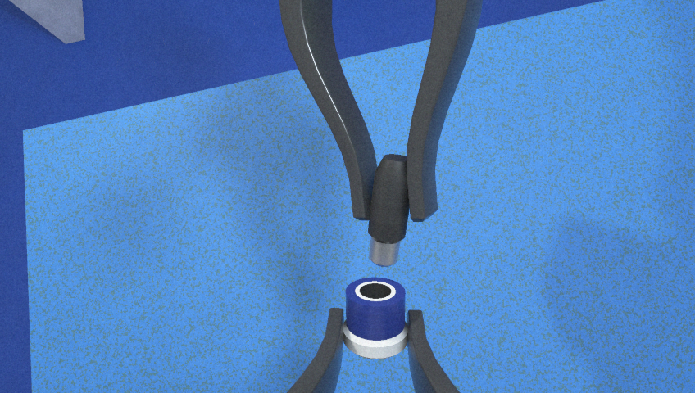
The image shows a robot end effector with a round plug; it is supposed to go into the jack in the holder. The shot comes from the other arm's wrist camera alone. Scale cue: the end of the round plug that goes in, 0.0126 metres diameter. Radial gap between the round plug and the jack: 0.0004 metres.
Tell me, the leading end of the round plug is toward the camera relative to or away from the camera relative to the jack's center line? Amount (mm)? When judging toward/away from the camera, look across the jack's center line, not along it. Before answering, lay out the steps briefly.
Tip at (382, 261), jack at (375, 290)
Gap along the axis ≈ 8.3 mm
Pushed straight in, it lands at (382, 279)
Its miss has a component of 11.9 px away from the camera
Scale that way ≈ 1.11 px/mm
Offset = 11.9 / 1.11 = 10.7 mm
Answer: away, 10.7 mm

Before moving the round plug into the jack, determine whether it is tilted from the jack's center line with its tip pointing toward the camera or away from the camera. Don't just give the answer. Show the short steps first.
If it were straight, the round plug would be seen about 66° from end-on
It's seen about 60° from end-on
Its tail end leans 66 - 60 = 6° toward the camera, so its tip points away from the camera
Answer: away

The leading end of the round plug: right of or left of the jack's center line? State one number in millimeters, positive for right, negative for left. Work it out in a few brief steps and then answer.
Tip at (382, 261), jack at (375, 290)
Gap along the axis ≈ 8.3 mm
Pushed straight in, it lands at (382, 279)
Its miss has a component of 7.1 px right
Scale that way ≈ 2.35 px/mm
Offset = 7.1 / 2.35 = 3.0 mm
Answer: +3.0

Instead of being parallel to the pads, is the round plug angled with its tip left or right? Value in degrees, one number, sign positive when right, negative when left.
-16

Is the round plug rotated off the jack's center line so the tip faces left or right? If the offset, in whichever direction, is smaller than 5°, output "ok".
left

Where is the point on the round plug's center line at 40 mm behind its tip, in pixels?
(394, 174)

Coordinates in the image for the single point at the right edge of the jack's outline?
(391, 291)

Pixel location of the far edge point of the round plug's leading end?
(382, 256)

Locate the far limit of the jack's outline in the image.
(375, 283)

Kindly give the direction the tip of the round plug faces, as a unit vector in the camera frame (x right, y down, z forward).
[-0.09, 0.93, 0.37]

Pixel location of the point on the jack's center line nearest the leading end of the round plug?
(375, 272)

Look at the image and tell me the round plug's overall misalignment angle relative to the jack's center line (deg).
9°
